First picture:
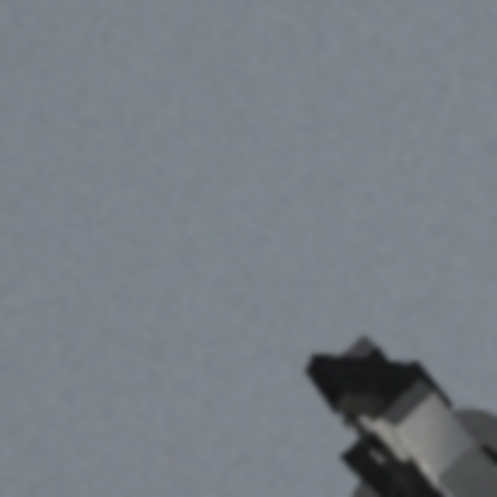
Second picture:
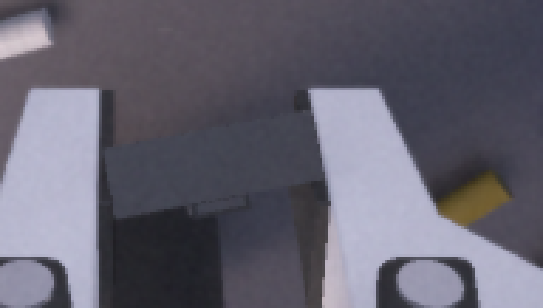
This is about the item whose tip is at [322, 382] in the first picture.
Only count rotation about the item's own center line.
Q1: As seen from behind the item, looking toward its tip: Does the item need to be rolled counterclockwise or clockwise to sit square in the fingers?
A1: Clockwise

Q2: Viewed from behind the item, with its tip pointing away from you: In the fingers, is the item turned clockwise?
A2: No

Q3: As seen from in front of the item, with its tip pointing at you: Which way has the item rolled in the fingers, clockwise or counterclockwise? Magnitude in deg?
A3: Clockwise, 10.3 deg

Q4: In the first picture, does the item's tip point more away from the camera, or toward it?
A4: Toward

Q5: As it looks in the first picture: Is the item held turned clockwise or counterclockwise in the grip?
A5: Clockwise
